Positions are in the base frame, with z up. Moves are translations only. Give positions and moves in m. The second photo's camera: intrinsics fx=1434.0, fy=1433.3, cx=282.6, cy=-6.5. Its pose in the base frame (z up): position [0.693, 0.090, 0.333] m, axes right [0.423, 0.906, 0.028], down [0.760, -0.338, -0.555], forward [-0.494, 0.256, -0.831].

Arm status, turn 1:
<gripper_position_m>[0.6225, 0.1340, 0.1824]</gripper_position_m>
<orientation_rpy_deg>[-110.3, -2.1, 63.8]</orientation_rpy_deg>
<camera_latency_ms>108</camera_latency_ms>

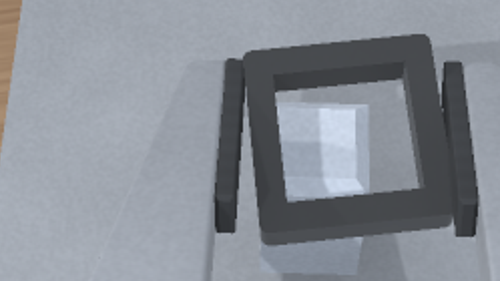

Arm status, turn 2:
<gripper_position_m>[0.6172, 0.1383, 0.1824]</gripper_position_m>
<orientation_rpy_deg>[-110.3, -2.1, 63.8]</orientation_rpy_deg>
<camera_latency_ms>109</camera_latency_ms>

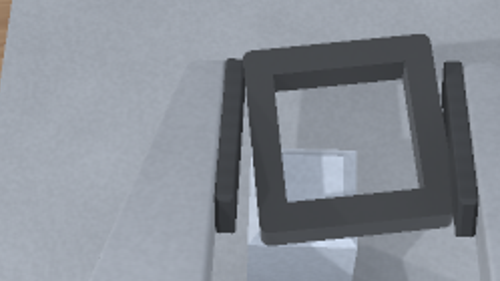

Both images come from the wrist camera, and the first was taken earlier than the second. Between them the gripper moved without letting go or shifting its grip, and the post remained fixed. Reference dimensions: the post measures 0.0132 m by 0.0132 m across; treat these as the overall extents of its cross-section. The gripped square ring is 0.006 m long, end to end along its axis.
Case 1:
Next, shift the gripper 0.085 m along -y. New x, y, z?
[0.6172, 0.0533, 0.1824]
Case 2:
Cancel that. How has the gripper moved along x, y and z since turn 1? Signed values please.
[-0.0053, 0.0043, 0.0000]
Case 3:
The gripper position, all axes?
[0.6172, 0.1383, 0.1824]
